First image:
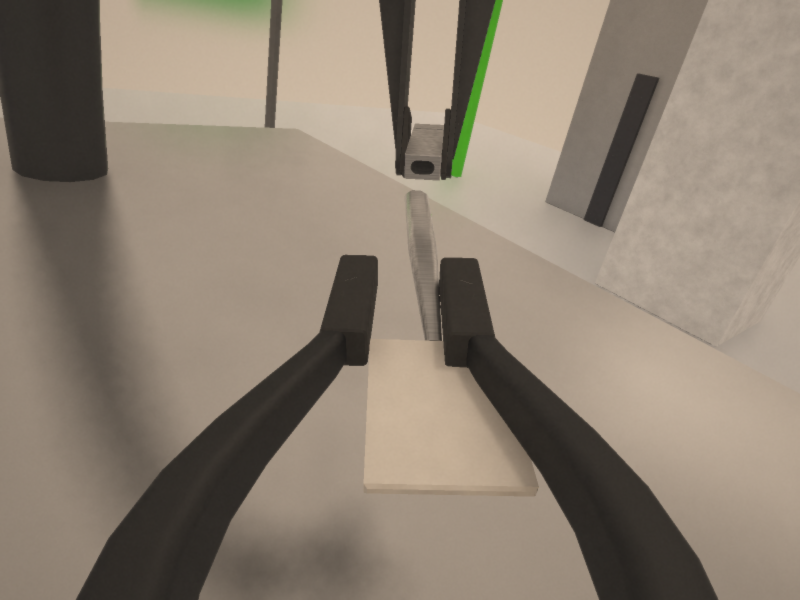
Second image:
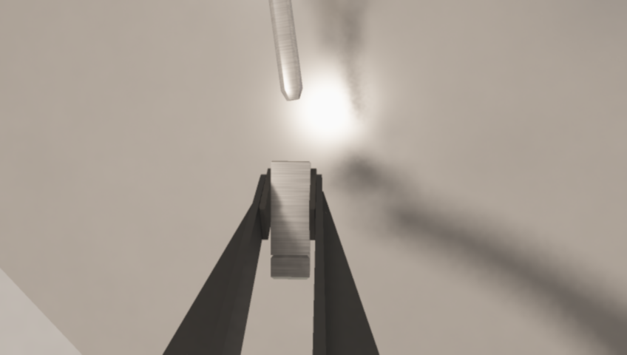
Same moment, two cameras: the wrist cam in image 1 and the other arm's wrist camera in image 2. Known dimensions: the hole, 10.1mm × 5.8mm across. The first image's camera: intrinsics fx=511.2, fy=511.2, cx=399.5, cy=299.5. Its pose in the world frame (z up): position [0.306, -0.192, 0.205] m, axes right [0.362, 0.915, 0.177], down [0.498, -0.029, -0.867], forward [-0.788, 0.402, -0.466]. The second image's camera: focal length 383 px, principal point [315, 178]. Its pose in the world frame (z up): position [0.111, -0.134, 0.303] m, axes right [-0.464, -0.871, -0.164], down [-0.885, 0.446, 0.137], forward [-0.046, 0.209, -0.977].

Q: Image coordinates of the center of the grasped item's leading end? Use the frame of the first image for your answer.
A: [415, 193]

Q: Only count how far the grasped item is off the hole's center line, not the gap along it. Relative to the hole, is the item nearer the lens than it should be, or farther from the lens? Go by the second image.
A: Farther

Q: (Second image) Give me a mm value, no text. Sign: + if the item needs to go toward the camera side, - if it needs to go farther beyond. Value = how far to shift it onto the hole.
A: 1.3

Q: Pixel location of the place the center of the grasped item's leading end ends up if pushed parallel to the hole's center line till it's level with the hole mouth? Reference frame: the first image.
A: [421, 170]

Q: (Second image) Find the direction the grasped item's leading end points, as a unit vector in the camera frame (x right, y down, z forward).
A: [0.13, 0.99, 0.01]

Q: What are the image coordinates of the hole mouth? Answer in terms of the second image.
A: [291, 161]

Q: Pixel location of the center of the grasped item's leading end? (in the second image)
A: [293, 99]

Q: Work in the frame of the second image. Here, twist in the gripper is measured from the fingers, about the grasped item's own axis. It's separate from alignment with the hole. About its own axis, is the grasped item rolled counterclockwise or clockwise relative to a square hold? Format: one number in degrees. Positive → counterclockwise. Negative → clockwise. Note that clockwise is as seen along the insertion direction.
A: -3

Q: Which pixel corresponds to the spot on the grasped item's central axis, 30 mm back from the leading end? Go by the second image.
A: [283, 24]

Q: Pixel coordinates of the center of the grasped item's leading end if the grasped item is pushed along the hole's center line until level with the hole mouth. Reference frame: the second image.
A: [293, 161]

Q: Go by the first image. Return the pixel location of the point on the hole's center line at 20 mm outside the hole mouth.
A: [418, 186]

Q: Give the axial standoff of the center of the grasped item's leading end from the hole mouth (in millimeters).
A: 24.6 mm

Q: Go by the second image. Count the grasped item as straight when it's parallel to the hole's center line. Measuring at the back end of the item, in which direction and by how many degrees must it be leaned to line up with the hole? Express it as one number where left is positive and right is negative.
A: -8°

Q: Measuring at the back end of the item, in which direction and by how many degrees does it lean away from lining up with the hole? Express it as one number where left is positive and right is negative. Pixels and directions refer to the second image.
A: +8°

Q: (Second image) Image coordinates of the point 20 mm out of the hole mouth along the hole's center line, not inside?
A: [291, 110]

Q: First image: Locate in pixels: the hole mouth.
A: [422, 167]

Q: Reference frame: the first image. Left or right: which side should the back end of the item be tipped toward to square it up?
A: Left

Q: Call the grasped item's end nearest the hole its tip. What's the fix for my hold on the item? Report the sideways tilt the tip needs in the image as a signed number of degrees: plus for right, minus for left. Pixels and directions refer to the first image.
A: 8°
